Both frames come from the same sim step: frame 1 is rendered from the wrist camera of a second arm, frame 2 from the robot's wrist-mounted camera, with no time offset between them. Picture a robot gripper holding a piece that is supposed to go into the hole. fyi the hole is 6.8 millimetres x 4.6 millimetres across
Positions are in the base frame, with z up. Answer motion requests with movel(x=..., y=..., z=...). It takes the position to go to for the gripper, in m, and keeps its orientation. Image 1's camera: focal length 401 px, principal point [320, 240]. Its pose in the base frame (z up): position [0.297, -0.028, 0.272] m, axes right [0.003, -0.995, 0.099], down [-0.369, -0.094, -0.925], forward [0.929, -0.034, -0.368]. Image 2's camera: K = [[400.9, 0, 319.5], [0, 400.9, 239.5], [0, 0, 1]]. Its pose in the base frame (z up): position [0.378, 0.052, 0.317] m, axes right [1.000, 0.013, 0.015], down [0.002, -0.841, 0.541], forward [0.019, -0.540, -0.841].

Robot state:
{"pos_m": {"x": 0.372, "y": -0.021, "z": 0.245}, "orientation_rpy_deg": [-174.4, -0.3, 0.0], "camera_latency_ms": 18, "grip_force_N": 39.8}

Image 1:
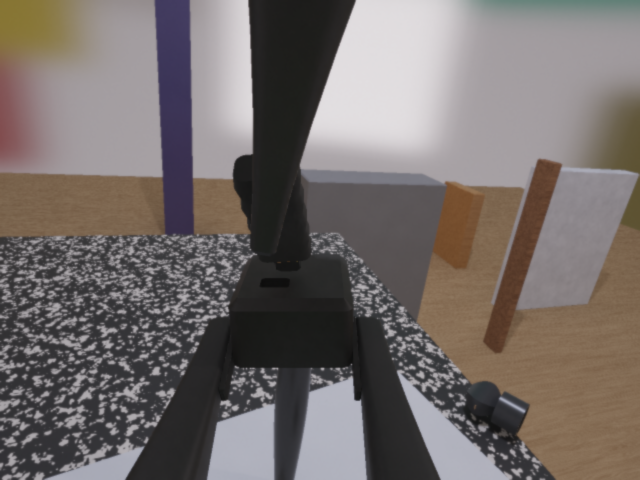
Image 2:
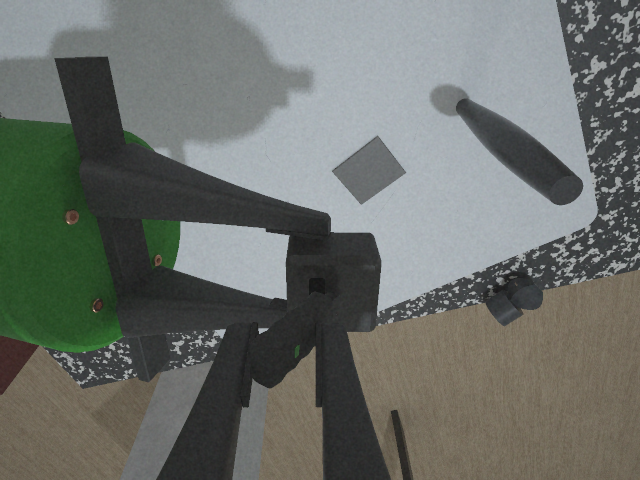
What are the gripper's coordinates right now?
{"x": 0.372, "y": -0.021, "z": 0.245}
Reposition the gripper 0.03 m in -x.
movel(x=0.342, y=-0.021, z=0.245)
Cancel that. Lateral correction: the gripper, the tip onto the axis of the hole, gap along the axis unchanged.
movel(x=0.367, y=-0.018, z=0.245)
